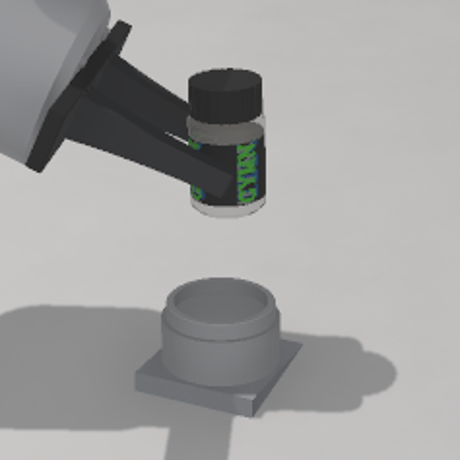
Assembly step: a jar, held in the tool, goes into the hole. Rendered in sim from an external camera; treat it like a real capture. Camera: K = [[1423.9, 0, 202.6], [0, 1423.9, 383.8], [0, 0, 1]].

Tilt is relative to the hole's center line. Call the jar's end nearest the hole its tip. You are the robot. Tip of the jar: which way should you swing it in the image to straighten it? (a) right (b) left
b
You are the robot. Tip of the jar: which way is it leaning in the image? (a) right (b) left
a
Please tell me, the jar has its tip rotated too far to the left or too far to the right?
Too far to the right.
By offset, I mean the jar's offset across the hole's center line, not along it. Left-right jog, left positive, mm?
3.0 mm
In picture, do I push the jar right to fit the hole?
No
